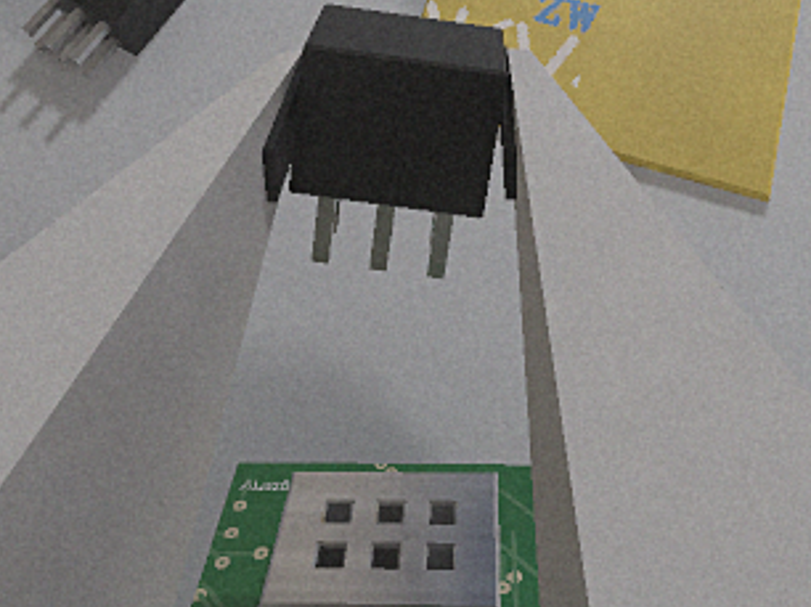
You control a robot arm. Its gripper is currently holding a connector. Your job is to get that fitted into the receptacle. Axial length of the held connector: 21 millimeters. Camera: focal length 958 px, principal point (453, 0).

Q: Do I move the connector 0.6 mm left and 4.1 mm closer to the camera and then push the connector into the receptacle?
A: Not yet. Swing the connector's tail end 9° left, pivoting on its leading end. Then make that move, and push it straight in.
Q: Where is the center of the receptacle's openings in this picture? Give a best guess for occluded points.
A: (387, 532)
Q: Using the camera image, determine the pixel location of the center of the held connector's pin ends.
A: (380, 249)
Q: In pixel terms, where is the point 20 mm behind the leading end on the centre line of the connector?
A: (409, 43)
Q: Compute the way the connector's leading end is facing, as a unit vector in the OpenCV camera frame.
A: [-0.14, 0.95, 0.29]
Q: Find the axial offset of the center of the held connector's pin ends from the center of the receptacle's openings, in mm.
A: 27.7 mm
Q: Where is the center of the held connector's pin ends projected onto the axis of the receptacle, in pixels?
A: (375, 275)
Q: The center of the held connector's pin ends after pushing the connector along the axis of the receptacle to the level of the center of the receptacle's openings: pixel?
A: (391, 498)
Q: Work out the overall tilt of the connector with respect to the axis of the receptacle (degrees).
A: 9°
